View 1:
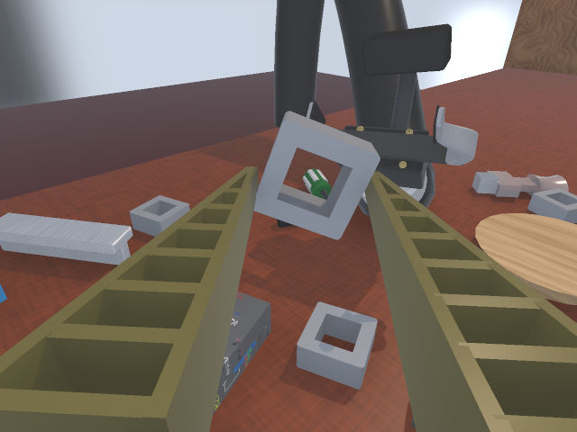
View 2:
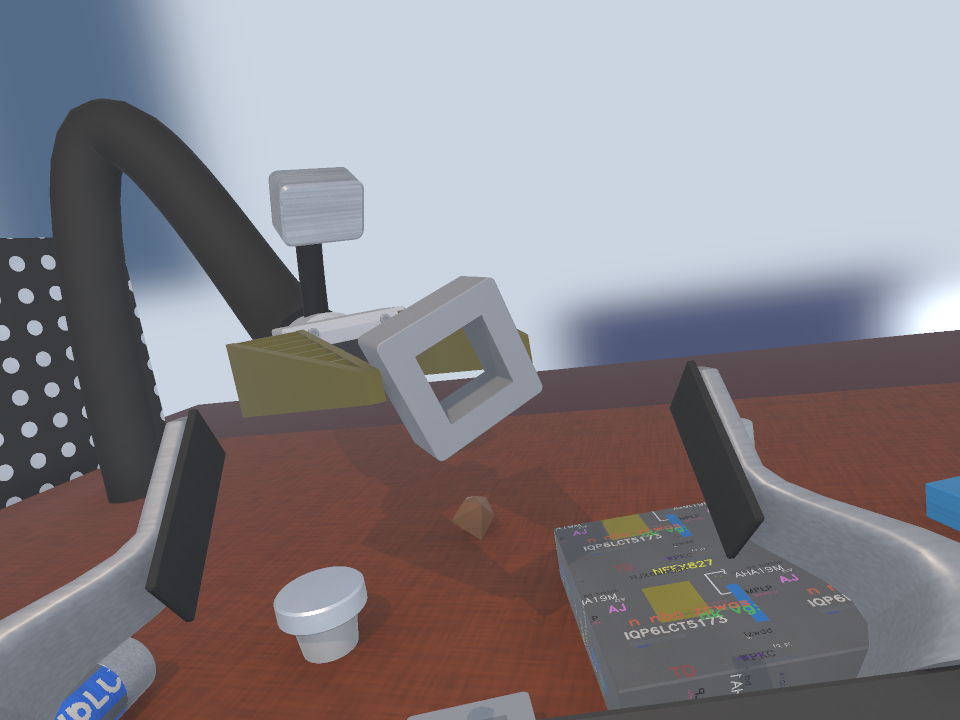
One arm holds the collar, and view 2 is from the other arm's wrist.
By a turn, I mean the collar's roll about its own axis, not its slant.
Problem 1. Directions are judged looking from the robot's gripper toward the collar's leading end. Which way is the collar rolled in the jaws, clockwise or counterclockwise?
clockwise
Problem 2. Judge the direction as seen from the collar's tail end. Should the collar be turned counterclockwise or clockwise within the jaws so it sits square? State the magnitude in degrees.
counterclockwise, 19.2 degrees
